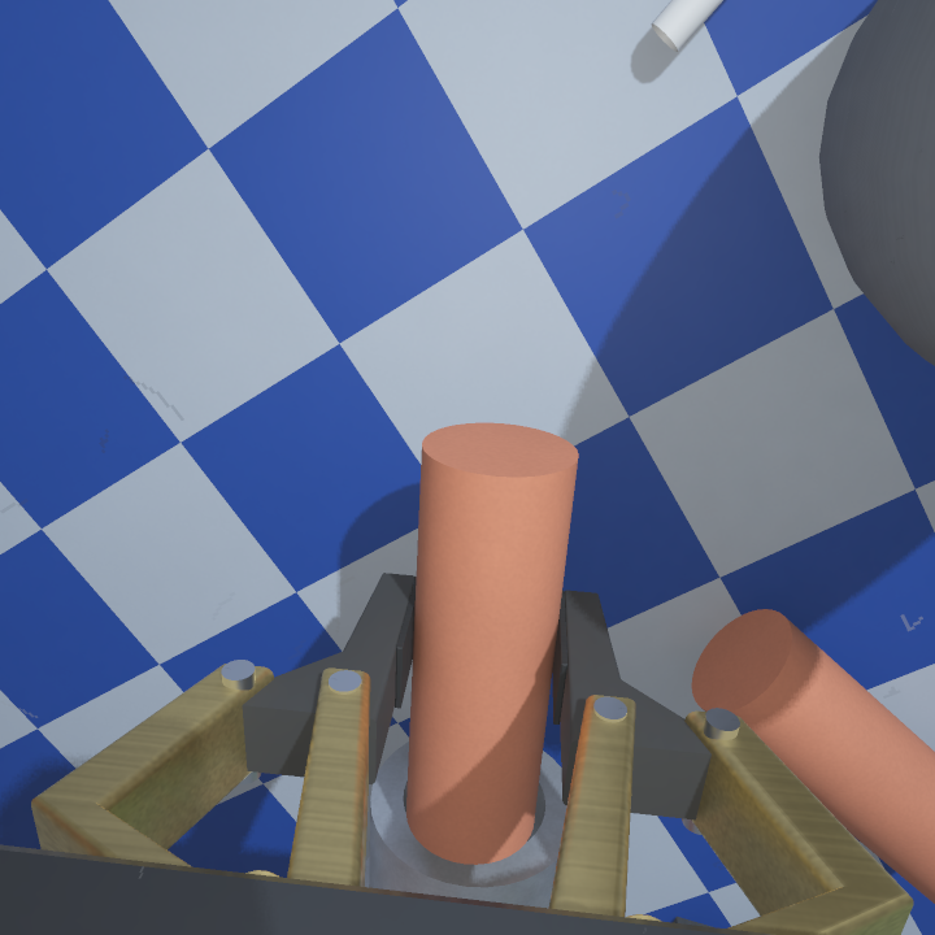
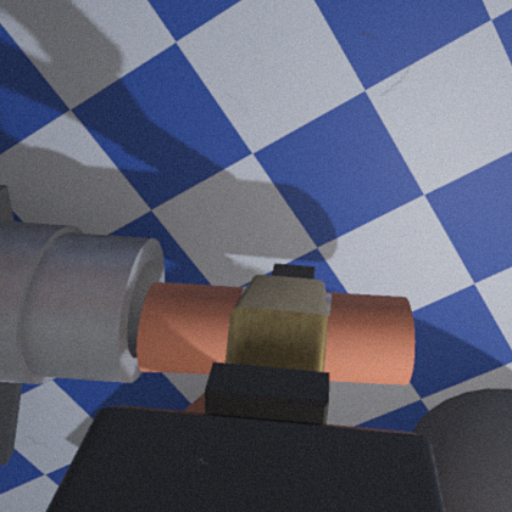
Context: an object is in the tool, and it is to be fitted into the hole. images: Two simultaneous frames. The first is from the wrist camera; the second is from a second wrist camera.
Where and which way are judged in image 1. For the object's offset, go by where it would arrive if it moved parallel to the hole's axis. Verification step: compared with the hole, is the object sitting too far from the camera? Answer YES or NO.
NO
